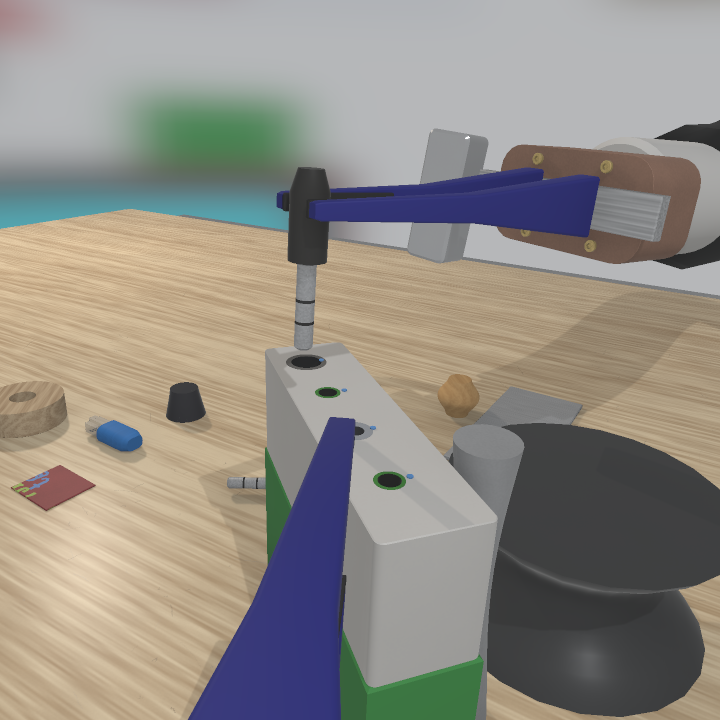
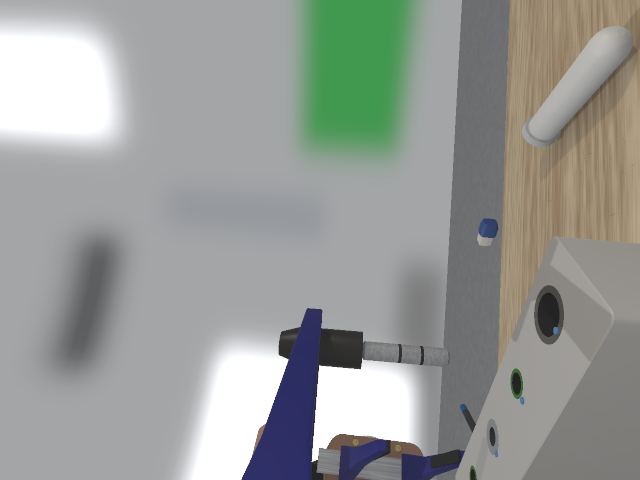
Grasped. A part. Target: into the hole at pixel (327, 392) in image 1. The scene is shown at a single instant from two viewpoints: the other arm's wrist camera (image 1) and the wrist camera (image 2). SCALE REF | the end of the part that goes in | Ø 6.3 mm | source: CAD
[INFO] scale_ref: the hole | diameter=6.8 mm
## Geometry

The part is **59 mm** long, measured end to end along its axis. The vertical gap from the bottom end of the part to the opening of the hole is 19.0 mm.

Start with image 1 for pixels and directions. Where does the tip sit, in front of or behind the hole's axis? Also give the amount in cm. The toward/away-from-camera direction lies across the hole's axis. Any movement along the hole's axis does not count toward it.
In front, 0.54 cm
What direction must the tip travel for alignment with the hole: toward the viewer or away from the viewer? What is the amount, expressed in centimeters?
Away, 0.54 cm
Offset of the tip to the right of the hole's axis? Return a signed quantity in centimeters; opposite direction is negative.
-0.87
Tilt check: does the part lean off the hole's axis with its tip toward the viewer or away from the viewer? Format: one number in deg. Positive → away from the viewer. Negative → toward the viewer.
-1
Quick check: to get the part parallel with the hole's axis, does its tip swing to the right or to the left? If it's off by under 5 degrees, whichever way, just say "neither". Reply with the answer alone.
neither
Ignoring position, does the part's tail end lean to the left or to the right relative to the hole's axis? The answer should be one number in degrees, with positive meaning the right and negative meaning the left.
2
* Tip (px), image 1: (303, 348)
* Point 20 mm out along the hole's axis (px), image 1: (328, 340)
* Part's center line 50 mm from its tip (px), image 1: (310, 197)
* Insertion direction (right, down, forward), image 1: [-0.03, 0.93, 0.37]
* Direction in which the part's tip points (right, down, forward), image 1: [-0.07, 0.93, 0.35]
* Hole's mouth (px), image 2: (516, 383)
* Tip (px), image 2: (448, 357)
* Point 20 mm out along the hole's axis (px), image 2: (451, 375)
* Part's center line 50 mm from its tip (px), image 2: (304, 345)
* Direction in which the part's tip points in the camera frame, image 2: [1.00, 0.07, -0.05]
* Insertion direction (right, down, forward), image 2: [0.99, 0.09, -0.10]
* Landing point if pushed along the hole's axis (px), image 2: (505, 364)
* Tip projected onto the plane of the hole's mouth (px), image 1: (302, 399)
